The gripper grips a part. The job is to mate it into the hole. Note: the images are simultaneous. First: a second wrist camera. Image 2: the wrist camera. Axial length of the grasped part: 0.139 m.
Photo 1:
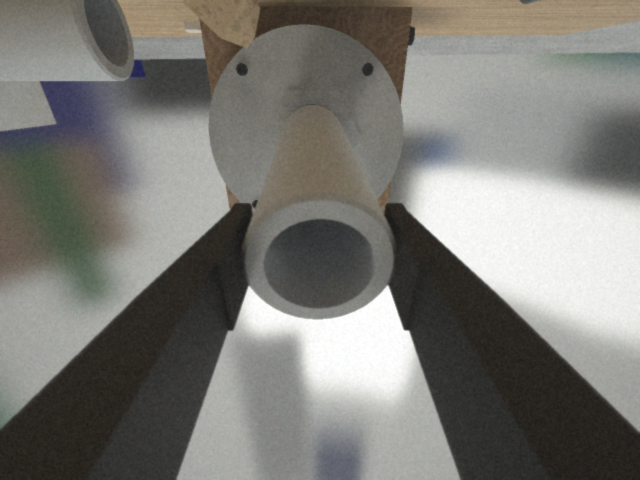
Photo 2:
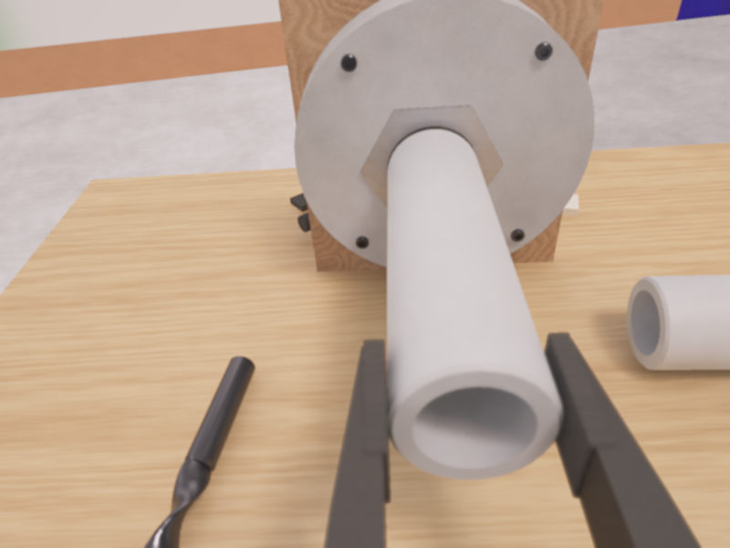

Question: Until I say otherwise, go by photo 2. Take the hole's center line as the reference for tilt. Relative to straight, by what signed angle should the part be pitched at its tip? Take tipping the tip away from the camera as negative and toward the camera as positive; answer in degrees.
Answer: +4°
